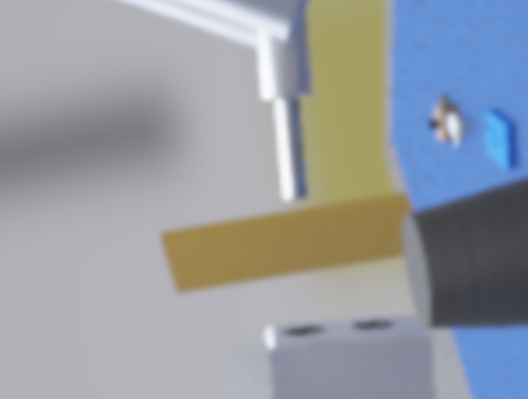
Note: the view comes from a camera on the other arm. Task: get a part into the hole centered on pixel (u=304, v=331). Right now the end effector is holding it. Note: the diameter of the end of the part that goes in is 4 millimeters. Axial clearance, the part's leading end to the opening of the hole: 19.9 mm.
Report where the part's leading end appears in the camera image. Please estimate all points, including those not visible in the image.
(296, 200)
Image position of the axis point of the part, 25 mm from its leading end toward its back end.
(284, 56)
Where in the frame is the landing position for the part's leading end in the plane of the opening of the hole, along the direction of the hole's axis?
(304, 313)
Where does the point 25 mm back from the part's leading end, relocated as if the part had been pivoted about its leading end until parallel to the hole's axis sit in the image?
(287, 56)
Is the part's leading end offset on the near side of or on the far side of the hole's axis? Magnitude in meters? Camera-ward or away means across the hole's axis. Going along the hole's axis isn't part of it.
Unclear from this view: probably between 0.012 m to the far side and 0.024 m to the far side. I'd look again from closer, or from another side.
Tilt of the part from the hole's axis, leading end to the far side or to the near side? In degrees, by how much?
0°
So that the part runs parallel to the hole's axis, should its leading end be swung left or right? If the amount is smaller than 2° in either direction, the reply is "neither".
neither
